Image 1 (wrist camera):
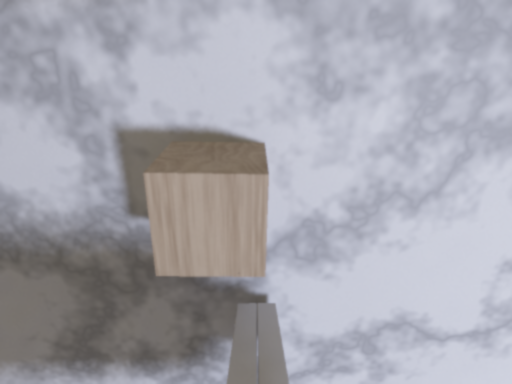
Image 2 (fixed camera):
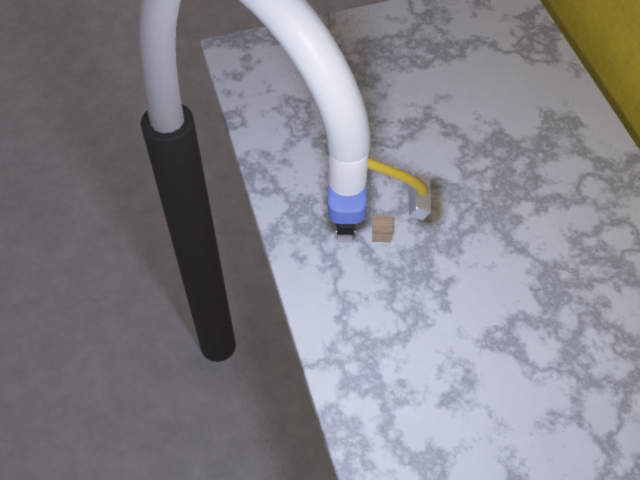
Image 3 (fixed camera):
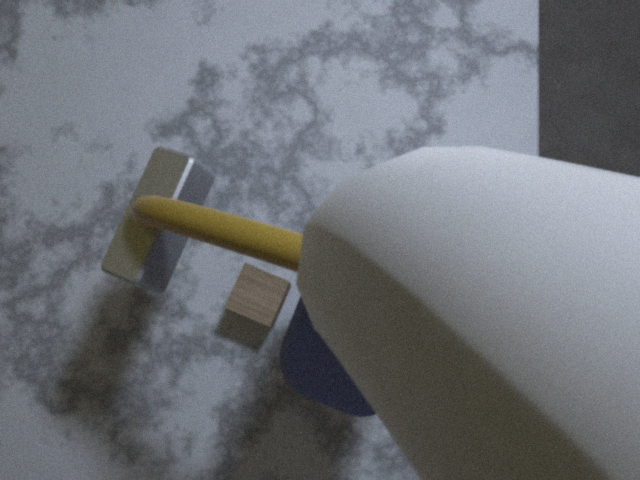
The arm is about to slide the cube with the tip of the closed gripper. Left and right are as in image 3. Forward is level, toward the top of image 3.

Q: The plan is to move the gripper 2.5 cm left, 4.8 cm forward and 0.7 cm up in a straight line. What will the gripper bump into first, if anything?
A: Nothing
